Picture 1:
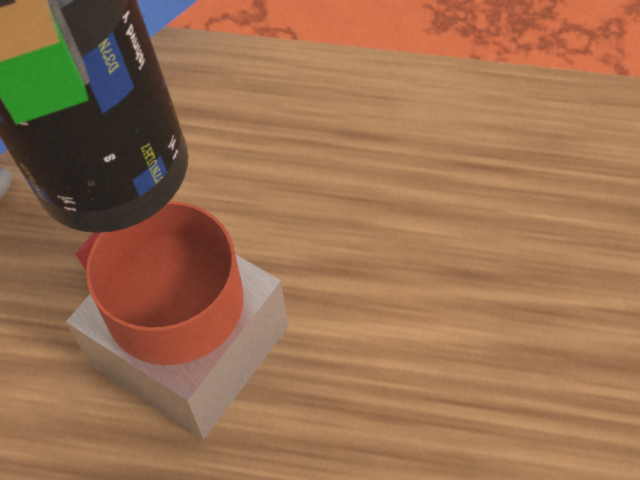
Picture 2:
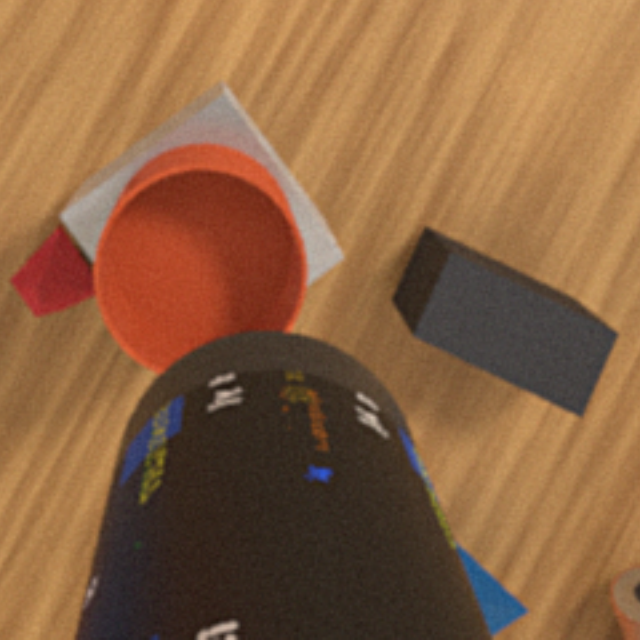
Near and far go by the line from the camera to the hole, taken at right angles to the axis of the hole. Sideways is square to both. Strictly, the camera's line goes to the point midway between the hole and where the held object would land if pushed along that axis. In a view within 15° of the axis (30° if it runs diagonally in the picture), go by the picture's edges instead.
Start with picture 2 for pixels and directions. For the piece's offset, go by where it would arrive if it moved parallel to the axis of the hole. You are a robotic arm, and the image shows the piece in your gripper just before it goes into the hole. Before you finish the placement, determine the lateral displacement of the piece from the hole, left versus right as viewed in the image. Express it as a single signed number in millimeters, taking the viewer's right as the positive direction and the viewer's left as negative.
+12 mm
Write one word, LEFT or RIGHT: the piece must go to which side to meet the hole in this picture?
LEFT
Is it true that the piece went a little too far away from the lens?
Yes
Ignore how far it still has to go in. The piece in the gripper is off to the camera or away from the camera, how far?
Away from the camera, 4 mm.
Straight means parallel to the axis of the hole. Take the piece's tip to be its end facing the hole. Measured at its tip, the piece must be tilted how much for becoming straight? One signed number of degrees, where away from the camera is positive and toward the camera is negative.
+3°
